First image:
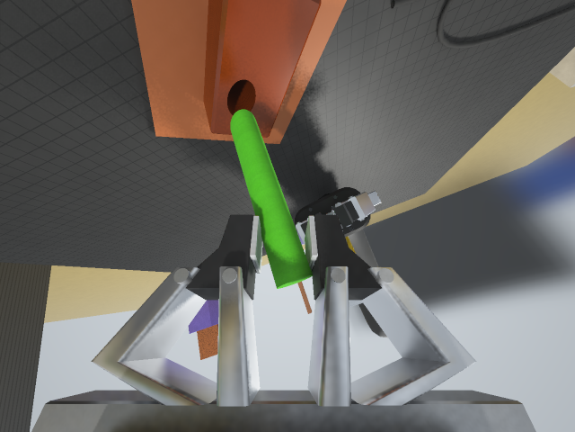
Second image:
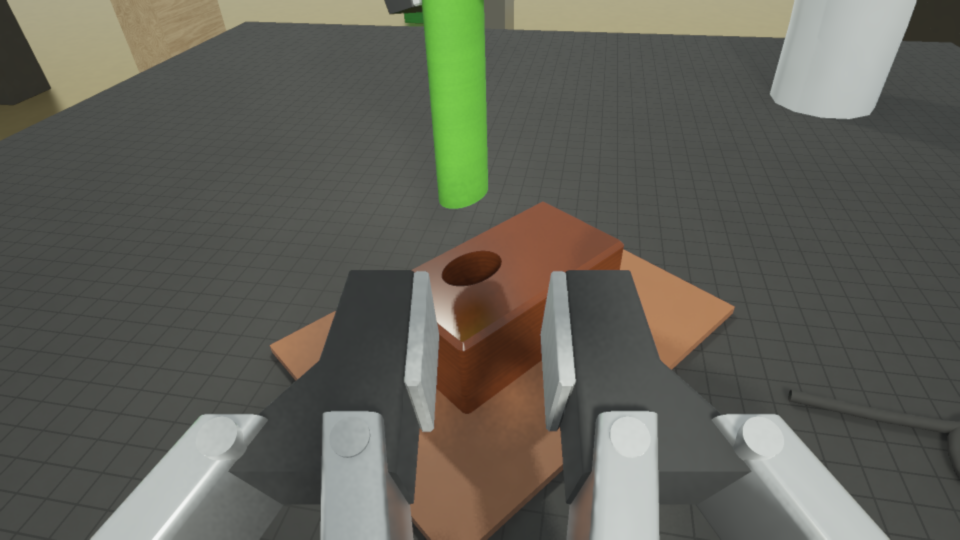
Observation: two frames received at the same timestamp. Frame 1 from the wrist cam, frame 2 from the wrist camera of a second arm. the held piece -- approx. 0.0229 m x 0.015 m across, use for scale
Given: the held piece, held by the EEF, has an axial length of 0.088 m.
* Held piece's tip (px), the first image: (243, 127)
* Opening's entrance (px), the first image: (241, 100)
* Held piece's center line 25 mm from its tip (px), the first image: (255, 161)
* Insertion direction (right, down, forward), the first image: [-0.31, -0.87, 0.38]
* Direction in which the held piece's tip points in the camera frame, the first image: [-0.31, -0.87, 0.38]
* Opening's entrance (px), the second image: (472, 267)
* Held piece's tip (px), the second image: (463, 193)
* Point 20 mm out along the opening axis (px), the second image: (469, 223)
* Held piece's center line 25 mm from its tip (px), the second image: (460, 127)
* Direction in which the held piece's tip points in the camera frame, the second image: [0.02, 0.79, 0.61]
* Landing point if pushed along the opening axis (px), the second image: (467, 257)
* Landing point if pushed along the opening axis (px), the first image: (232, 94)

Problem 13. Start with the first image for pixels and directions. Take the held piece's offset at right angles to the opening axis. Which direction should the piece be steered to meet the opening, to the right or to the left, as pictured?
It should be steered to the right.

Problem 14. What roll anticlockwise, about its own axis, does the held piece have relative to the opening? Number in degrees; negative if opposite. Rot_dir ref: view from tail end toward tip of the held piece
17

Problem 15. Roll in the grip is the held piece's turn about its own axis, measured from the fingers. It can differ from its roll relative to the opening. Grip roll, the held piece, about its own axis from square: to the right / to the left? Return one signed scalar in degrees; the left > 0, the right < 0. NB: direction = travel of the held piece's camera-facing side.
-6

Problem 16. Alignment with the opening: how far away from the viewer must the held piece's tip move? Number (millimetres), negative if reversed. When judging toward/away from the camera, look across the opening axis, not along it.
5

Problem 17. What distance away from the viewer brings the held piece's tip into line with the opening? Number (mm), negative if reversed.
5

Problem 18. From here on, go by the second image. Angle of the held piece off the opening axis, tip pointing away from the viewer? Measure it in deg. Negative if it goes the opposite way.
0

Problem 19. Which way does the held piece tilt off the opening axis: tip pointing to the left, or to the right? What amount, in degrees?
0°
